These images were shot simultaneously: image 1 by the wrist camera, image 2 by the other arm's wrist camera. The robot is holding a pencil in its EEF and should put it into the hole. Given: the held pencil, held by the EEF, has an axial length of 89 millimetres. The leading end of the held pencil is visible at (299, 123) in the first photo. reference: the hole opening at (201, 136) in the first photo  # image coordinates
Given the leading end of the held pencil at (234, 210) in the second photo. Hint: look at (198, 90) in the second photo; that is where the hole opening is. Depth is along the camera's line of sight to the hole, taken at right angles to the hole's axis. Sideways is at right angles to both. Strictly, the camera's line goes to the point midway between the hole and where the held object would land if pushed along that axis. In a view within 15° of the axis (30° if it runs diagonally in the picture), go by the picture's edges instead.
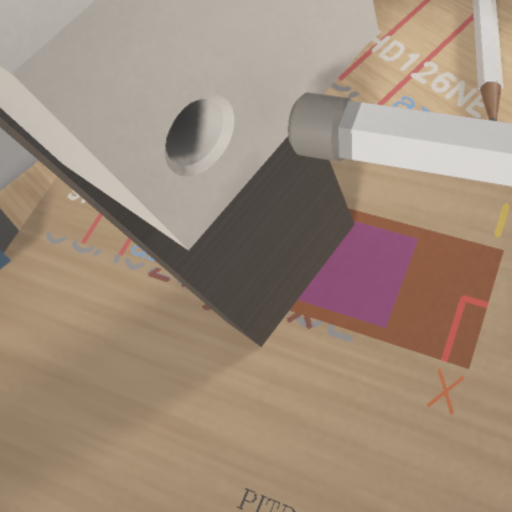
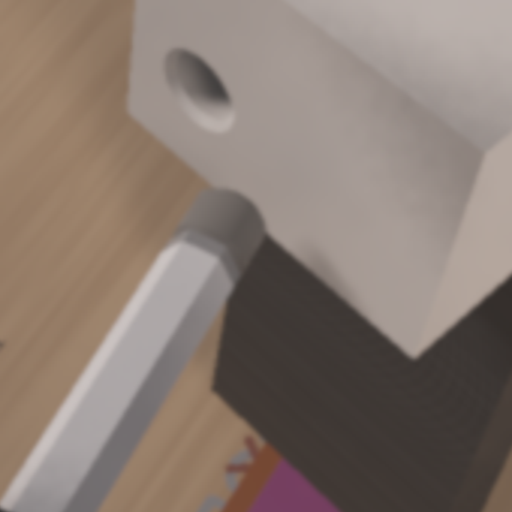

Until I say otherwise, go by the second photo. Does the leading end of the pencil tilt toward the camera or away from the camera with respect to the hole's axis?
Away
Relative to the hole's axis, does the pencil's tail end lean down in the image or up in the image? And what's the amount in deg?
Down, 16°
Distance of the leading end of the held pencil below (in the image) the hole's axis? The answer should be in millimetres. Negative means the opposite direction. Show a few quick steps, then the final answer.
Leading end at (234, 210), hole at (198, 90)
Gap along the axis ≈ 5.4 mm
Pushed straight in, it lands at (261, 189)
Its miss has a component of 117.6 px down in the image
Scale that way ≈ 7.39 px/mm
Offset = 117.6 / 7.39 = 15.9 mm
So: 15.9
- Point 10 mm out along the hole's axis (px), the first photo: (250, 165)
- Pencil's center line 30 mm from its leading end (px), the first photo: (478, 150)
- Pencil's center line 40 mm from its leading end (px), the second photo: (91, 439)
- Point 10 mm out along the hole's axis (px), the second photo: (144, 128)
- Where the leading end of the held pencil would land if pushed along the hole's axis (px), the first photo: (274, 110)
